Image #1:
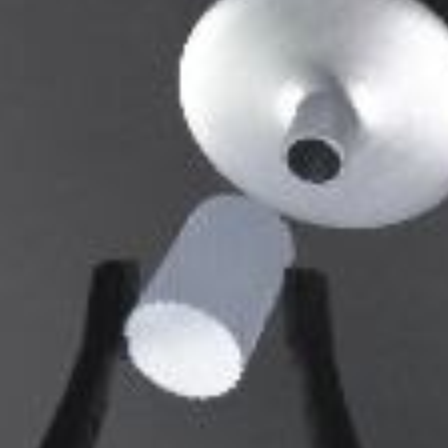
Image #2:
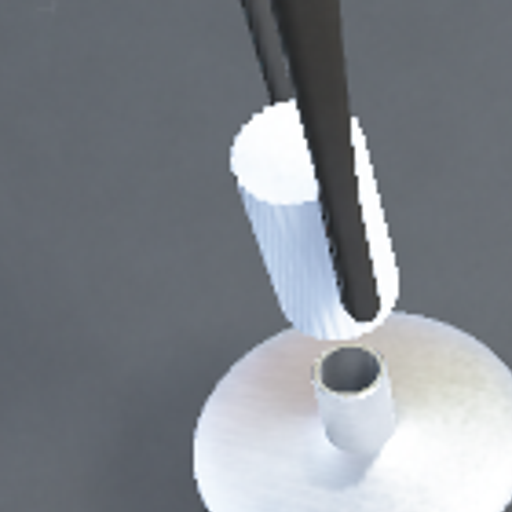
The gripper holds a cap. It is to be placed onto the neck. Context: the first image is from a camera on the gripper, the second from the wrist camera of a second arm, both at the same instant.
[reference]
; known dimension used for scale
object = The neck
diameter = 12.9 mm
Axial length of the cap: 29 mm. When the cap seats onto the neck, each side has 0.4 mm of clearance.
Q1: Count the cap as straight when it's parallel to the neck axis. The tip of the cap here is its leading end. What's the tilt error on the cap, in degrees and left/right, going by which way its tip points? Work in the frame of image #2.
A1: 4° right
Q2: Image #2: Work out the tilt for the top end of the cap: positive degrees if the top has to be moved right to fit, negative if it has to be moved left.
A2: +4°
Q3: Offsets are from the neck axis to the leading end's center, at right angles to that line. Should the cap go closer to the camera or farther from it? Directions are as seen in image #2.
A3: Farther
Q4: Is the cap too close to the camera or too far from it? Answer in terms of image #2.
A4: Too close
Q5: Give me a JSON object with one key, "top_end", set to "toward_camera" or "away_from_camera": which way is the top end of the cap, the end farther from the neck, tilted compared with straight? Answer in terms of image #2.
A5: {"top_end": "toward_camera"}
